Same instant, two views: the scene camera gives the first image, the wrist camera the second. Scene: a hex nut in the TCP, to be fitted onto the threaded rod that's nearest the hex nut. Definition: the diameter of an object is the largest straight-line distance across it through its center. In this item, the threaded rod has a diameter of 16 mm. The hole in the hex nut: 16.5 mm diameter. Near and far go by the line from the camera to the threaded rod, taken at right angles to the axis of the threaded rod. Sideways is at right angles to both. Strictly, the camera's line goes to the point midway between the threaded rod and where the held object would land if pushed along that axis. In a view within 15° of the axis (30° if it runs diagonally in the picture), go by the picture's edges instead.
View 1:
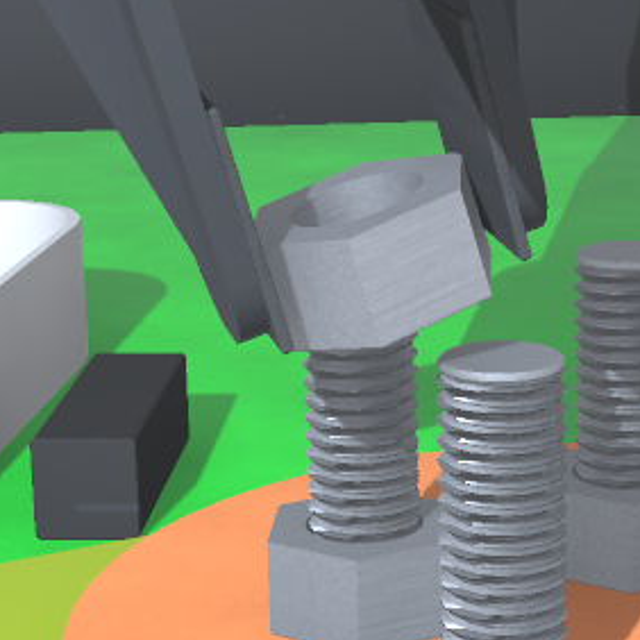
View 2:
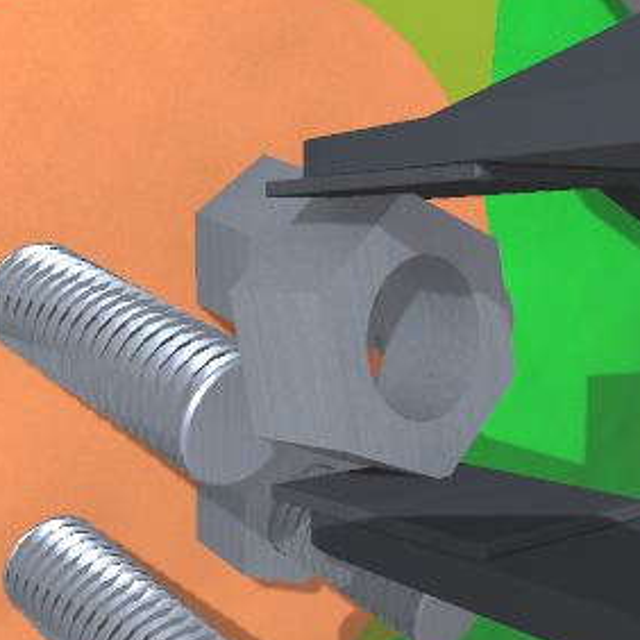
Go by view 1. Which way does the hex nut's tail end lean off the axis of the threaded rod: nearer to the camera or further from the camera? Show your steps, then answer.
If it were straight, the hex nut would be seen about 76° from end-on
It's seen about 71° from end-on
Its tail end leans 76 - 71 = 5° nearer to the camera, so its leading end points further from the camera
Answer: nearer

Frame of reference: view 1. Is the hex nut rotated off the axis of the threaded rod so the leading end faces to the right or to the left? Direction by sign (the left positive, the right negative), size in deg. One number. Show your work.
Leading end at (389, 303)
10 mm back along its center line: (364, 226)
If it were straight, that would be at (387, 221)
The difference has a component of 22.3 px to the left
At about 8.47 px/mm, that's 22.3 / 8.47 = 2.6 mm
Its tail end leans asin(2.6 / 10) = 15° that way, so its leading end points to the right
Answer: -15

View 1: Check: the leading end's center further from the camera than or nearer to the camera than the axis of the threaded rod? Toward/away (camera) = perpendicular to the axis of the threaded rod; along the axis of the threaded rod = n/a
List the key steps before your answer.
View 1: leading end at (389, 303), threaded rod at (501, 356)
View 2: leading end at (333, 332), threaded rod at (241, 422)
Let g be the gap along the axis, d the offset away from view 1's camera, and s the offset to the right in view 1
s ≈ -13.3 mm
In view 1 it looks 6.5 mm out along the axis: 0.96 g + 0.27 d + 0.01 s = 6.5
In view 2 it looks 3.2 mm out along the axis: 0.71 g + 0.68 d + 0.16 s = 3.2
Solving: g = 6.7 mm, d = 0.9 mm
Answer: further
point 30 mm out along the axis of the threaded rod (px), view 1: (498, 107)
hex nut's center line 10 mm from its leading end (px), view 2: (400, 336)
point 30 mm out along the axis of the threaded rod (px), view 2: (439, 544)
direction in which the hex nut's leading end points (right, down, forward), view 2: [-0.71, 0.00, 0.71]
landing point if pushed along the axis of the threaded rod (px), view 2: (294, 313)
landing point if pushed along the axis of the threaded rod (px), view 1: (390, 355)

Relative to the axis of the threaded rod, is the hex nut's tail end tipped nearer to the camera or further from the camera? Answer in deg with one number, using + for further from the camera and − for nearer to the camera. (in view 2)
-8

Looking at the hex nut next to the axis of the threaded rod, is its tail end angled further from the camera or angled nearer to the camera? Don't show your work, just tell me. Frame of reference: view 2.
nearer
